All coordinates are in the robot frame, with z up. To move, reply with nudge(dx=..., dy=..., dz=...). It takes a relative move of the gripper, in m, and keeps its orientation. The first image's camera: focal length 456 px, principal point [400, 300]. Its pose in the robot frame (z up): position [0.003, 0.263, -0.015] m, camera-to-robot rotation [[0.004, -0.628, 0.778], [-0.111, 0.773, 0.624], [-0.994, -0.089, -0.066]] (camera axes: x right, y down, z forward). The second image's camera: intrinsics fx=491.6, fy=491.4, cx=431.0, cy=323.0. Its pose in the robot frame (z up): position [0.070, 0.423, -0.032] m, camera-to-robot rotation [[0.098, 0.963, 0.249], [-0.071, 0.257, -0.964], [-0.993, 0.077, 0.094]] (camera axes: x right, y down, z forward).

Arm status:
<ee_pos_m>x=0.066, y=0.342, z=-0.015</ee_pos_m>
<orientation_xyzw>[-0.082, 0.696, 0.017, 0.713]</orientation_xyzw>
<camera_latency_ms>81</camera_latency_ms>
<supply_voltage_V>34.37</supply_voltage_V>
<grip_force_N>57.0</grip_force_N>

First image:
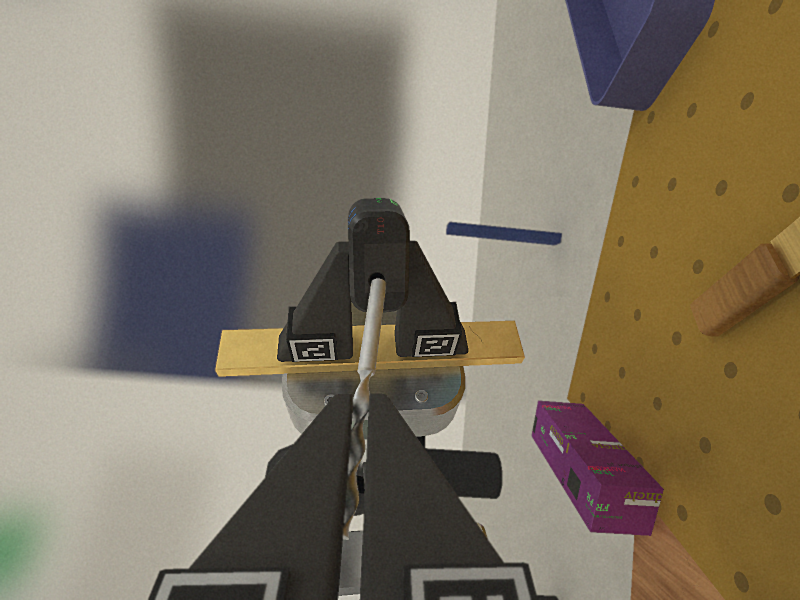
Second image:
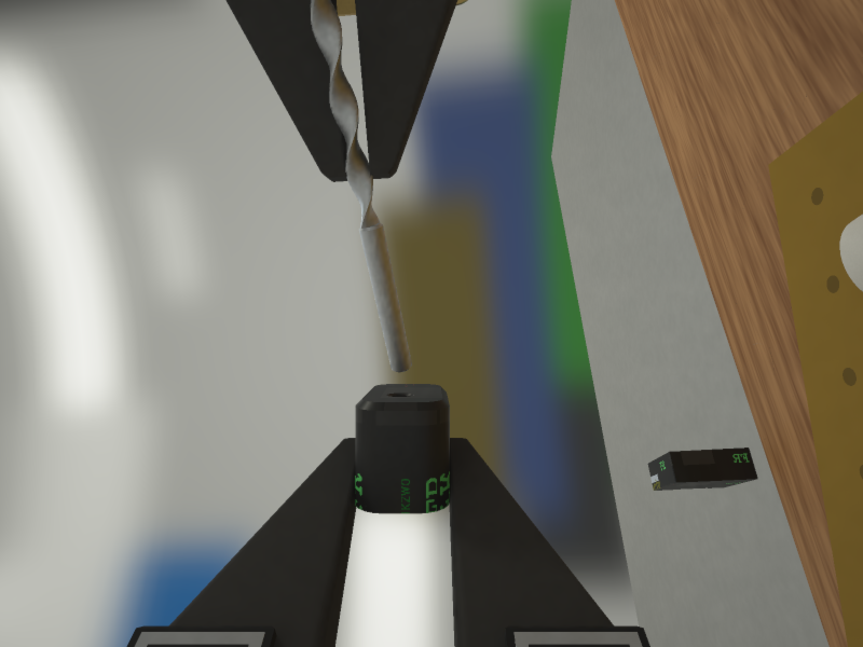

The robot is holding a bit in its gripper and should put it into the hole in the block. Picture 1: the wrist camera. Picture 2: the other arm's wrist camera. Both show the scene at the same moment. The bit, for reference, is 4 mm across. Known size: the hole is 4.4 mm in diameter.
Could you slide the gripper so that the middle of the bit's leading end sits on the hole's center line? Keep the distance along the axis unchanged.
nudge(dx=0.000, dy=0.001, dz=0.000)
